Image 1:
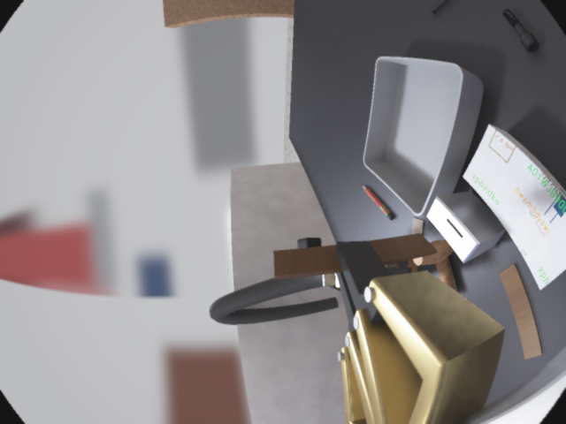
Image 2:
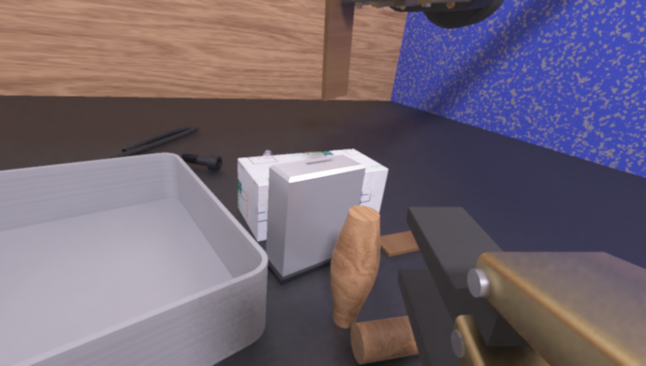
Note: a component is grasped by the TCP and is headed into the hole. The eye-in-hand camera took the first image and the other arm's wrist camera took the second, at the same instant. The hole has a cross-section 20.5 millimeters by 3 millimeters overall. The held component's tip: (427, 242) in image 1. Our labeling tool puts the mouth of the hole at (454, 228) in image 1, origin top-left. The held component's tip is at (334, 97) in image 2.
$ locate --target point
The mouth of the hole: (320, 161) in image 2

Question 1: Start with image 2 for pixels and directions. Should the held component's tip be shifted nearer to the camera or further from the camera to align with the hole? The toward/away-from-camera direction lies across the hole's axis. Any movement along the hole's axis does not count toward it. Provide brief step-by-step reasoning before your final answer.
Image 2: leading end at (334, 97), hole at (320, 161)
Image 1: leading end at (427, 242), hole at (454, 228)
Let g be the gap along the axis, d the offset away from image 2's camera, and s the offset to the right in image 2
s ≈ 3.7 mm
In image 2 it looks 35.8 mm out along the axis: 0.94 g + 0.35 d = 35.8
In image 1 it looks 19.5 mm out along the axis: 0.58 g - 0.81 d + 0.07 s = 19.5
Solving: g = 37.1 mm, d = 2.8 mm
=> nearer
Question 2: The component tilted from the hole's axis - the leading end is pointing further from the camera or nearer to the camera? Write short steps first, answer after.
If it were straight, the component would be seen about 81° from end-on
It's seen about 75° from end-on
Its back end leans 81 - 75 = 6° nearer to the camera, so its leading end points further from the camera
=> further
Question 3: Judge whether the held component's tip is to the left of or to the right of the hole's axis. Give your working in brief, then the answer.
Leading end at (334, 97), hole at (320, 161)
Gap along the axis ≈ 37.1 mm
Pushed straight in, it lands at (327, 160)
Its miss has a component of 6.3 px to the right
Scale that way ≈ 1.68 px/mm
Offset = 6.3 / 1.68 = 3.8 mm
=> right
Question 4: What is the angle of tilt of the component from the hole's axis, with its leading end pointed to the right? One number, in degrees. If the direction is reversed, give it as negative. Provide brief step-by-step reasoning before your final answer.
Leading end at (334, 97)
30 mm back along its center line: (338, 36)
If it were straight, that would be at (342, 36)
The difference has a component of 3.5 px to the left
At about 1.99 px/mm, that's 3.5 / 1.99 = 1.8 mm
Its back end leans asin(1.8 / 30) = 3° that way, so its leading end points to the right
=> 3
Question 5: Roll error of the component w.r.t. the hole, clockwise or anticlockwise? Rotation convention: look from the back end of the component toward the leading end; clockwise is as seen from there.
anticlockwise
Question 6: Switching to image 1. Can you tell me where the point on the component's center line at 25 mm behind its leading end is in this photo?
(396, 248)
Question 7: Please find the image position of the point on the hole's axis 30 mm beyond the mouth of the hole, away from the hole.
(430, 235)
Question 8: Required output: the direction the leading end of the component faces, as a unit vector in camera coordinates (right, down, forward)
[1.00, -0.08, 0.02]
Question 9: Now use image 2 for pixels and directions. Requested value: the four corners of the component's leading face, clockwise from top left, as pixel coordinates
(321, 100), (343, 93), (347, 94), (324, 101)
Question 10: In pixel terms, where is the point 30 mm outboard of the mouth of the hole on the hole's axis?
(326, 110)
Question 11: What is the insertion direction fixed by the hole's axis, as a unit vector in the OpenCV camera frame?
[-0.11, 0.90, 0.41]
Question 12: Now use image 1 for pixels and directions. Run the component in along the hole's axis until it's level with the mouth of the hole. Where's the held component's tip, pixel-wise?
(458, 232)
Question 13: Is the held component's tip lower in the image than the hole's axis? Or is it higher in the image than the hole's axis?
lower
